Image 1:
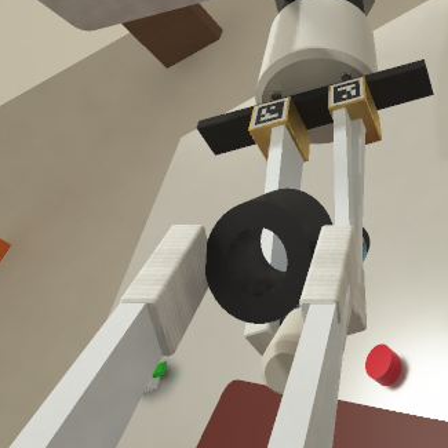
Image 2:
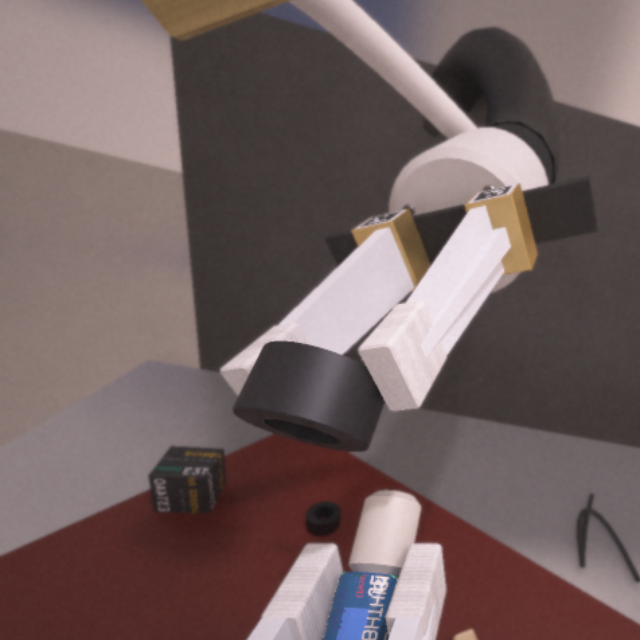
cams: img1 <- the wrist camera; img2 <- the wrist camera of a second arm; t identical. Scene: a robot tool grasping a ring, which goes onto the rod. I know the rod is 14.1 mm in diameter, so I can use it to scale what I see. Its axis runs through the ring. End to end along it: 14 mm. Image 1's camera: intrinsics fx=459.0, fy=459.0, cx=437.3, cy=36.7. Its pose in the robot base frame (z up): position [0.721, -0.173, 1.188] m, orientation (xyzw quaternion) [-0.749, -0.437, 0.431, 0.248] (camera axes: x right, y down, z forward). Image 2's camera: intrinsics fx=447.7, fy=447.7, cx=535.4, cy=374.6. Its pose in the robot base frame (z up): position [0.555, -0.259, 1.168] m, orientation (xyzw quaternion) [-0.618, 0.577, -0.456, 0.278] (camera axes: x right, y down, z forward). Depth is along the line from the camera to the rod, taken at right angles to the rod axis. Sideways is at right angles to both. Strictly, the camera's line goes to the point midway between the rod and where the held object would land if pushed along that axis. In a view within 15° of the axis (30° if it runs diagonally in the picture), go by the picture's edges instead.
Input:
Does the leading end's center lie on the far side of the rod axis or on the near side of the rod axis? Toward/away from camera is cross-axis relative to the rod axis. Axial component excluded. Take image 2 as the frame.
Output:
Near side
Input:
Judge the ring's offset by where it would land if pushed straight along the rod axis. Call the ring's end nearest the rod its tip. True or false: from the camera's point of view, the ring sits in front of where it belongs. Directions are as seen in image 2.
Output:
True
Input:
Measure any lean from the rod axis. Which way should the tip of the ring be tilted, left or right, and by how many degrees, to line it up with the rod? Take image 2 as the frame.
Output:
Right, 4 degrees
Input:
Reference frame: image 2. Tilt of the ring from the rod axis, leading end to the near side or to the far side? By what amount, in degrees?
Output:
Far side, 10 degrees
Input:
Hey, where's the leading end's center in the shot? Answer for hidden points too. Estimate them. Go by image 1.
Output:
(287, 241)
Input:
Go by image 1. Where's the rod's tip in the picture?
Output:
(284, 372)
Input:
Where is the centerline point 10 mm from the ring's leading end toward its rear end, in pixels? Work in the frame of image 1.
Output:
(266, 255)
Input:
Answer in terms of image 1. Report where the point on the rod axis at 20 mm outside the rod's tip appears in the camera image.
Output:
(250, 438)
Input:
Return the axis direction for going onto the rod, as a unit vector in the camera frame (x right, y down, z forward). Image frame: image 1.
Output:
[0.02, 0.02, 1.00]
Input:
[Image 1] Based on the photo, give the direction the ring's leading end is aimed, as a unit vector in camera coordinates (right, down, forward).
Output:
[0.18, 0.11, 0.98]
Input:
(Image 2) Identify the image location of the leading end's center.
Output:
(303, 432)
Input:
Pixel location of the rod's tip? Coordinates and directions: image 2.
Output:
(395, 496)
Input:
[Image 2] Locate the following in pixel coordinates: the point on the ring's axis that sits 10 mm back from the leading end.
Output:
(321, 387)
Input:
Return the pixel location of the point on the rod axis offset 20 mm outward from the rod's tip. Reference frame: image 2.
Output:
(411, 426)
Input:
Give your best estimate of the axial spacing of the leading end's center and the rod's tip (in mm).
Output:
2.8 mm
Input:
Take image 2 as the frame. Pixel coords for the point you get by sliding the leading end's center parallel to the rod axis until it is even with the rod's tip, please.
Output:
(298, 445)
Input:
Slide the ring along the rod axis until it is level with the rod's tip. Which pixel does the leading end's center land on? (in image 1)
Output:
(291, 236)
